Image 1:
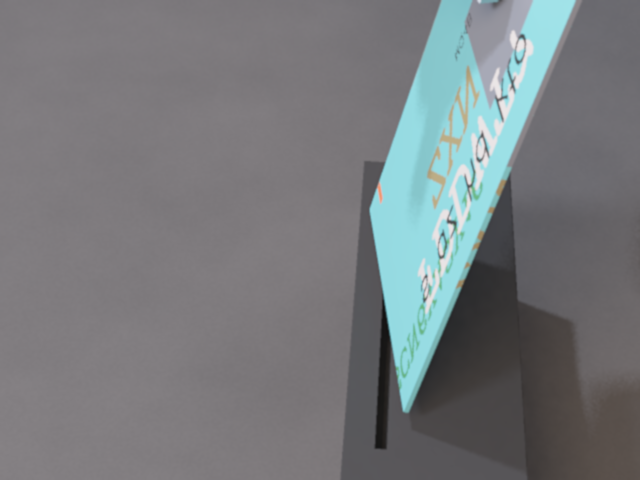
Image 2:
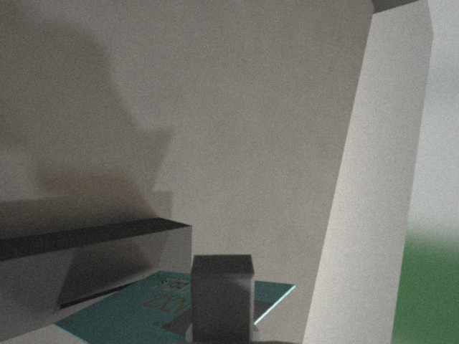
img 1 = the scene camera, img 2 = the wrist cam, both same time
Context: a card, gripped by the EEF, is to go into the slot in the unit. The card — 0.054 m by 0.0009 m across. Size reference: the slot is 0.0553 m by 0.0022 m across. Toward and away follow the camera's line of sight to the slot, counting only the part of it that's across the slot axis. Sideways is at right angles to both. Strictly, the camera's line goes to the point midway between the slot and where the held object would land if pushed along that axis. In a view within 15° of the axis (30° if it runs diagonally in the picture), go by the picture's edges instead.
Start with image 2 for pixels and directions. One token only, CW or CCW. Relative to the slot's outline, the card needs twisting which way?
CW

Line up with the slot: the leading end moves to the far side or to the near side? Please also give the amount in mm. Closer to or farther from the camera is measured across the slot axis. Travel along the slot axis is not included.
far side, 3.6 mm

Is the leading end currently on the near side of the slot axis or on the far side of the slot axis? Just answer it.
near side

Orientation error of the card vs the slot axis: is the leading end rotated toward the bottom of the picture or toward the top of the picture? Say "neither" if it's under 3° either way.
down

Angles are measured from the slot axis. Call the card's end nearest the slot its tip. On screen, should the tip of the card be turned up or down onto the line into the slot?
up

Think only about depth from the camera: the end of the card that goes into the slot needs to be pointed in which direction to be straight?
Toward the camera

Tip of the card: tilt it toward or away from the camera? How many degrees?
Toward, 8°

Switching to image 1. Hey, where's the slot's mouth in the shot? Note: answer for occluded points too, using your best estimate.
(386, 337)

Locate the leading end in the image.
(387, 304)

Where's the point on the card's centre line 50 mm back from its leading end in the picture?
(466, 92)

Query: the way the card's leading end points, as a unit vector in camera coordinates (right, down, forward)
[-0.23, 0.73, 0.64]

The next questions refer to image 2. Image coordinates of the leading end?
(113, 294)

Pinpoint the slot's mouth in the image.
(119, 288)

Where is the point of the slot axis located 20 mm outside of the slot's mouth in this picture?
(140, 301)

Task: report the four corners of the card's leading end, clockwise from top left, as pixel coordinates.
(56, 321), (157, 271), (157, 273), (57, 323)

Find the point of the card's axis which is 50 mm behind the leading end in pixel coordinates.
(176, 309)

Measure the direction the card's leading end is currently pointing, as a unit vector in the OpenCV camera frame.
[-0.73, 0.16, 0.66]

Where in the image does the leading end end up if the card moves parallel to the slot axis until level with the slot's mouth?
(110, 291)

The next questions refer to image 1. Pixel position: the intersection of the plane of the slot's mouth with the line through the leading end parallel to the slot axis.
(386, 318)
